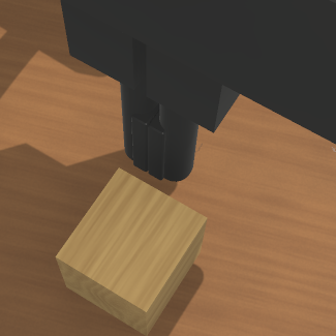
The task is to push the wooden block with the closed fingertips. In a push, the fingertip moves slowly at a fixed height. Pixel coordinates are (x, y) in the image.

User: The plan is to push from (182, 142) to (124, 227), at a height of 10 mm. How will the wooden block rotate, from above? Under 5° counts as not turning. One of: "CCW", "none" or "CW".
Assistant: CCW
